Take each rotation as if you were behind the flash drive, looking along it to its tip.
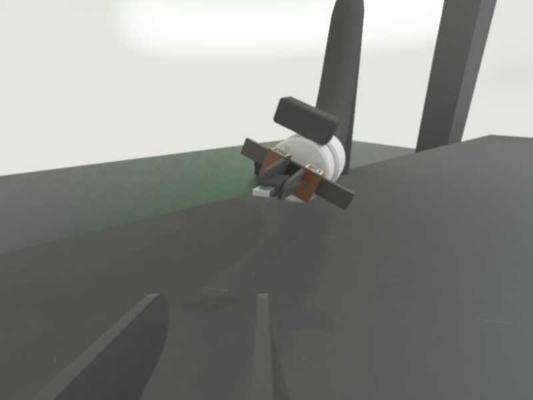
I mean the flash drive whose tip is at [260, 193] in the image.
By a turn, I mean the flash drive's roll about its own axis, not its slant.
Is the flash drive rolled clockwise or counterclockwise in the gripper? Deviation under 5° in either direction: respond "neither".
clockwise
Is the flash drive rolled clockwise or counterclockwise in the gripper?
clockwise
